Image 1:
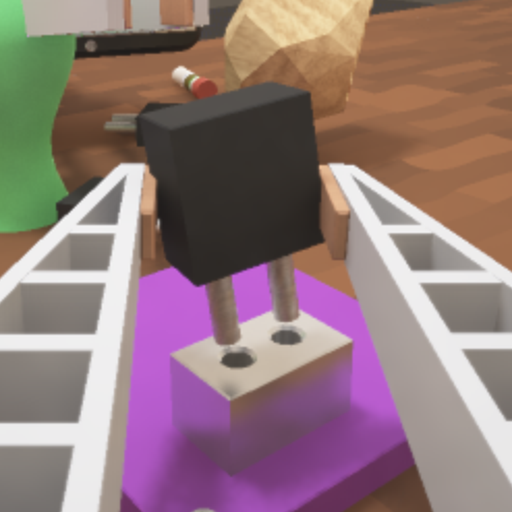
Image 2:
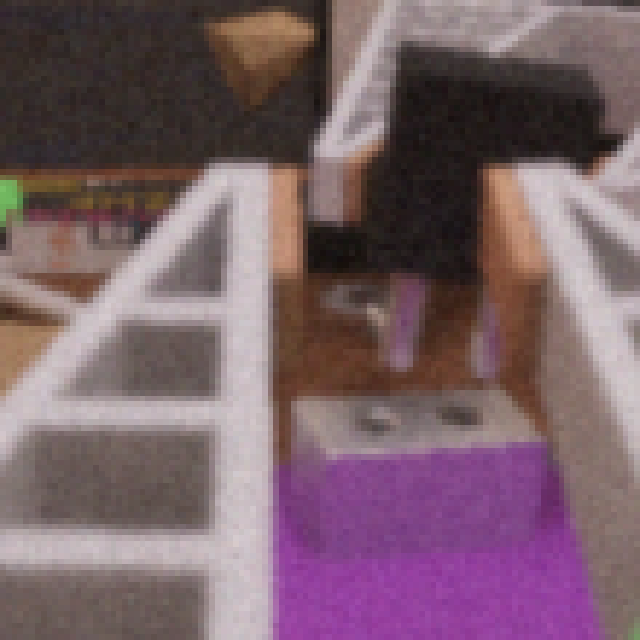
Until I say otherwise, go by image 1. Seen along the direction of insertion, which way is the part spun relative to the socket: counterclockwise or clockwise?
It's spun clockwise.

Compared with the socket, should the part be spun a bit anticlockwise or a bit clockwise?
anticlockwise

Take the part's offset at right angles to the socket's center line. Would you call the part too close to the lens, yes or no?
Yes

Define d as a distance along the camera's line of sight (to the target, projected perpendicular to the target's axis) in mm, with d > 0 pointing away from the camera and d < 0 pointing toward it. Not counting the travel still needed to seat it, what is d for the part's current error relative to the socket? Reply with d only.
-4

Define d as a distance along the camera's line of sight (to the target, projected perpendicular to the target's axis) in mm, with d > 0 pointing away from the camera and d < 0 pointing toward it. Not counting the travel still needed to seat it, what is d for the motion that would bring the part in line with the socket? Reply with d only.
4

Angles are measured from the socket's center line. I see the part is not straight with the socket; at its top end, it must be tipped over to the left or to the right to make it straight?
It must be tipped to the right.

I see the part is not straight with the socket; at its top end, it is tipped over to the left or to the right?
It is tipped to the left.

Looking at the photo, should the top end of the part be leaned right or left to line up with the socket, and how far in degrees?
Right, 8°

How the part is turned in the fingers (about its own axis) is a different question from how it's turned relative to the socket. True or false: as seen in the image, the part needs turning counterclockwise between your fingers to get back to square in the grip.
False

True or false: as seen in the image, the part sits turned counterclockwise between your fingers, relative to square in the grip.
True

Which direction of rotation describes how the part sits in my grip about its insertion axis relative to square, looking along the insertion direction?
Counterclockwise

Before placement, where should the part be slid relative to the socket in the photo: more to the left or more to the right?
It should be slid more to the right.

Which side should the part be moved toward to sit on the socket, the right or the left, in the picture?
right

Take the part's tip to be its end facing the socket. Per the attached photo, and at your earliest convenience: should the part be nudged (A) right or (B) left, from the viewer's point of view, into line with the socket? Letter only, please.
A
